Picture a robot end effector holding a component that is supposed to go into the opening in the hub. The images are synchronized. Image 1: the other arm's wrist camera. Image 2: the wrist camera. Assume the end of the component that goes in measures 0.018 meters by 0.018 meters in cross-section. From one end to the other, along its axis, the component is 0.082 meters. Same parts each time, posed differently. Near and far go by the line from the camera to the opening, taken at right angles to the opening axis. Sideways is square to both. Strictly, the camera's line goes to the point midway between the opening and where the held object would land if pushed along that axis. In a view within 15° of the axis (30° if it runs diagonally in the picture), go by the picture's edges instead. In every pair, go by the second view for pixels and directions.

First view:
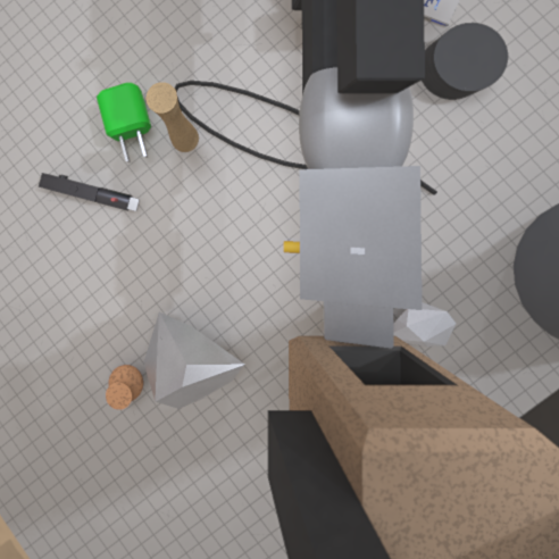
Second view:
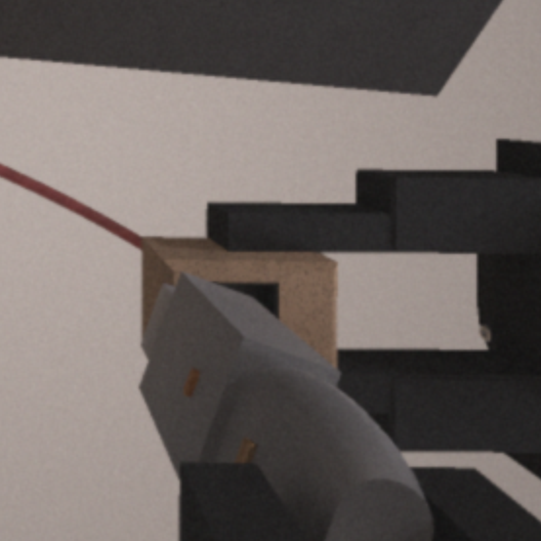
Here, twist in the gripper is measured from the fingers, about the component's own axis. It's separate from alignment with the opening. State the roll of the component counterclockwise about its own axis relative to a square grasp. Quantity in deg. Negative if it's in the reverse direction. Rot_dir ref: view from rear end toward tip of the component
-20

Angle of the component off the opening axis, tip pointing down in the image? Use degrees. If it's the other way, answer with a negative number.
0

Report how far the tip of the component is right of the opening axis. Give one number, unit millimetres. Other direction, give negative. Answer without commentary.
-16.4

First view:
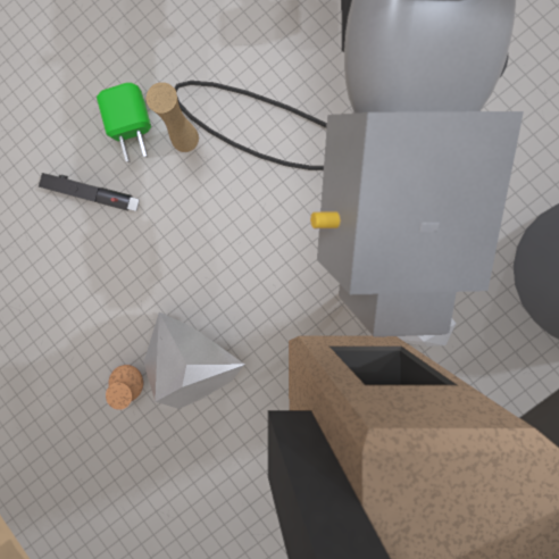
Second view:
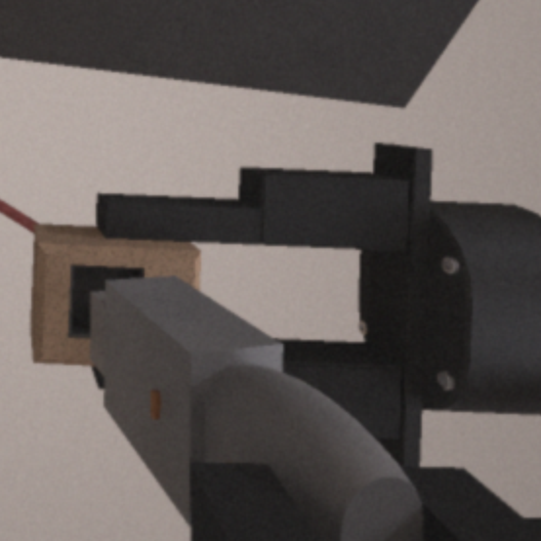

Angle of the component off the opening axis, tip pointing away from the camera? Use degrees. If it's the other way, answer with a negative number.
-7

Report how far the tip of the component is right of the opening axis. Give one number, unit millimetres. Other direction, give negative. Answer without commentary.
1.5

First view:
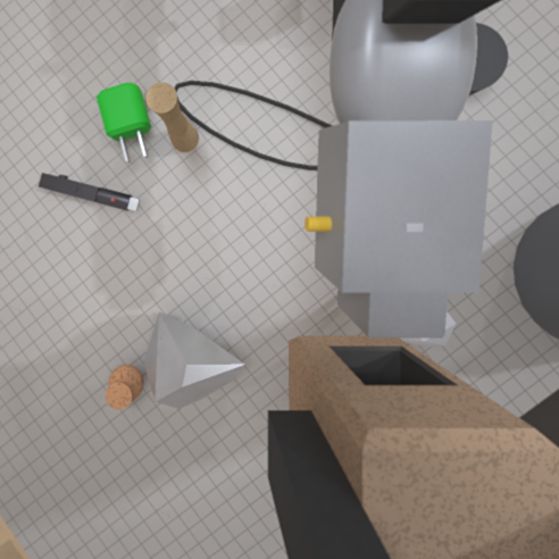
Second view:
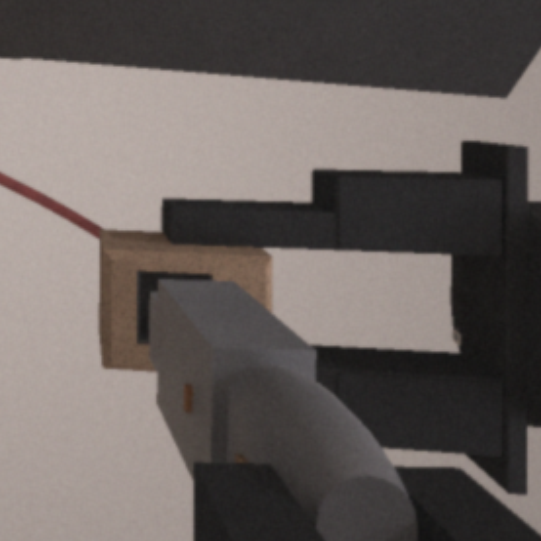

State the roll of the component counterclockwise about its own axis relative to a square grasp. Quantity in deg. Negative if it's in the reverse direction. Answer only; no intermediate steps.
-1

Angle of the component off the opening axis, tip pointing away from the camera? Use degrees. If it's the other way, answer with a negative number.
-3

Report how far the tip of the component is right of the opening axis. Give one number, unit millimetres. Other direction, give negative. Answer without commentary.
0.1

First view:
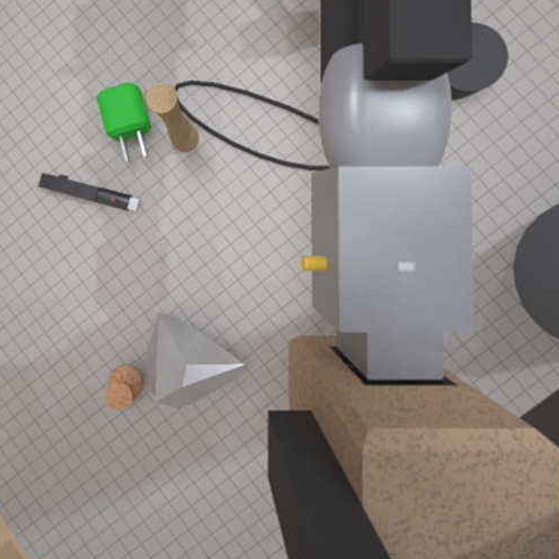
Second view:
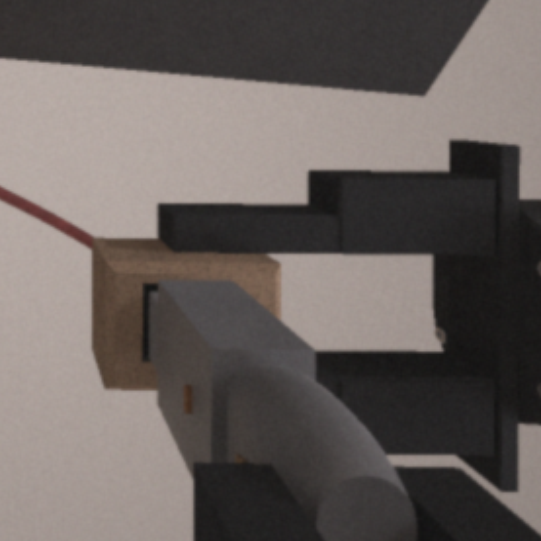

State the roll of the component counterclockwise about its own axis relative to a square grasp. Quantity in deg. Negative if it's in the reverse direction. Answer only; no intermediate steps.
0

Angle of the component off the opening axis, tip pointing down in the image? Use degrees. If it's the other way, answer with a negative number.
0

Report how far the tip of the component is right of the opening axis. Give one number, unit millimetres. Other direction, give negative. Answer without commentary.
-0.1

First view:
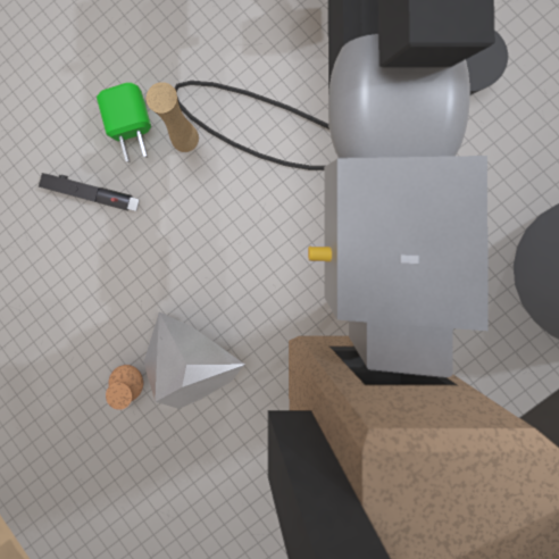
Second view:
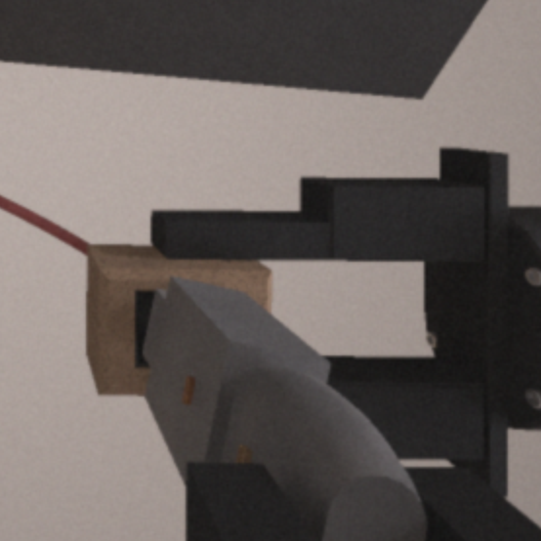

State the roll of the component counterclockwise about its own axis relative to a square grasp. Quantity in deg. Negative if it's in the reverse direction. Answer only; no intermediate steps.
-12

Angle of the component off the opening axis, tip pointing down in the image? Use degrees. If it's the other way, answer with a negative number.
0

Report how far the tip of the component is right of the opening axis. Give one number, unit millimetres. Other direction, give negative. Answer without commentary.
1.2
